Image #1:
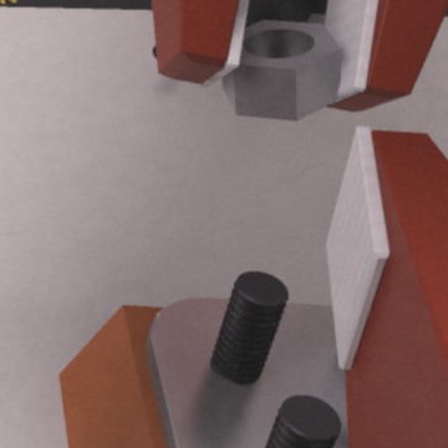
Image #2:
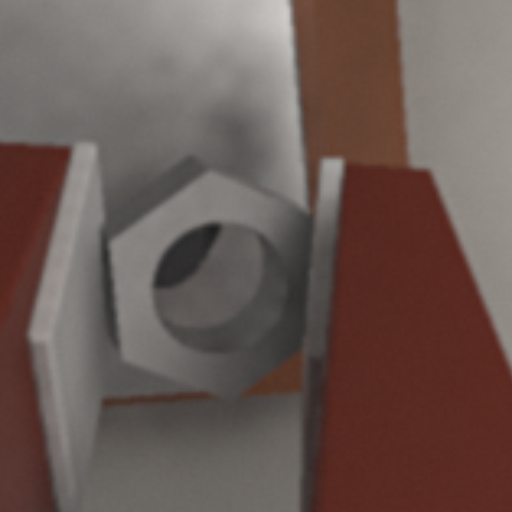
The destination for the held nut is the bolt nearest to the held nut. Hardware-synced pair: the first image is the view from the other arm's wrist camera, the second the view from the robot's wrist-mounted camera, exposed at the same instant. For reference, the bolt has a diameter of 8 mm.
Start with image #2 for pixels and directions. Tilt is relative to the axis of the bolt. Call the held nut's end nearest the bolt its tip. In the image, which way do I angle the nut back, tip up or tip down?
Tip down
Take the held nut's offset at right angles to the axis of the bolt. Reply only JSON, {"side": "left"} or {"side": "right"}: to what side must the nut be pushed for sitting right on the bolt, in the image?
{"side": "left"}
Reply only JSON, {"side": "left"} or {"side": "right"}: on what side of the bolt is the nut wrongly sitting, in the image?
{"side": "right"}
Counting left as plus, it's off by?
-7.1 mm
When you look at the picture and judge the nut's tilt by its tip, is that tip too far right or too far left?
The tip is too far left.
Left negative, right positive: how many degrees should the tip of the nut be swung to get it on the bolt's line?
17°
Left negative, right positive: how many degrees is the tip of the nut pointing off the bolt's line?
-17°
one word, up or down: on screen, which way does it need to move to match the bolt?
down
